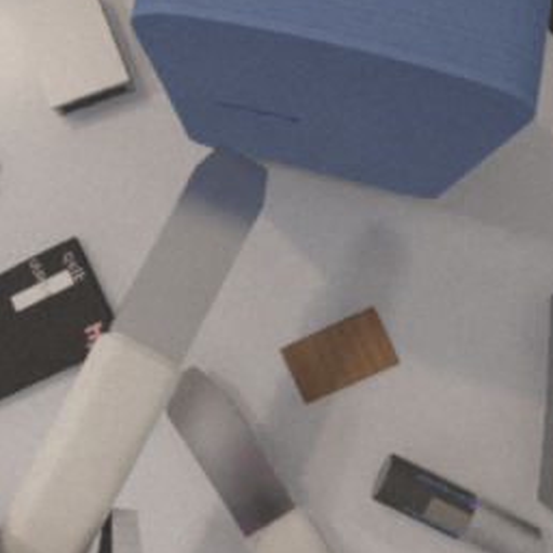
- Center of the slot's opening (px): (257, 112)
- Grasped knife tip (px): (244, 156)
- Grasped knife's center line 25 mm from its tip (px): (194, 251)
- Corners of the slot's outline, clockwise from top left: (216, 102), (299, 119), (298, 123), (217, 106)
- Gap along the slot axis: 9.4 mm
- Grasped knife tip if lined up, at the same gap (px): (249, 153)
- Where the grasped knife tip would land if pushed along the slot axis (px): (252, 116)

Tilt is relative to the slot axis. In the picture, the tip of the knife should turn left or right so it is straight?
left

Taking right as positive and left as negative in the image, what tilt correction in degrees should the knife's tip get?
-15°

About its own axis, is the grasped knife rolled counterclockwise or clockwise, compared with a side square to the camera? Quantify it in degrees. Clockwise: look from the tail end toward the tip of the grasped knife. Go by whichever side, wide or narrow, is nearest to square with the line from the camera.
8° clockwise

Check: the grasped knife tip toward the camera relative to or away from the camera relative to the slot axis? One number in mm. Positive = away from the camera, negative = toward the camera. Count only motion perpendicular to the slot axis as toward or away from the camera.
5.2

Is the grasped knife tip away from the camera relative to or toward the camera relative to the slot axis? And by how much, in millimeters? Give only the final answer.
5.2 mm away

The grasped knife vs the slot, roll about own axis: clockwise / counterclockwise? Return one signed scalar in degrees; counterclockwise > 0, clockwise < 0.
-16

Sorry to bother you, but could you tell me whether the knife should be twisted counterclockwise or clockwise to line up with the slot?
Counterclockwise

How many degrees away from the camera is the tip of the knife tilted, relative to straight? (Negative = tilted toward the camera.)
9°

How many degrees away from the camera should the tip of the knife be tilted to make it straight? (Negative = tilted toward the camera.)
-9°

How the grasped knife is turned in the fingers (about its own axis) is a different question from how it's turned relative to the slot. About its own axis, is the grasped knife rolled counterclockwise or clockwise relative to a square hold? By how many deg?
4° clockwise
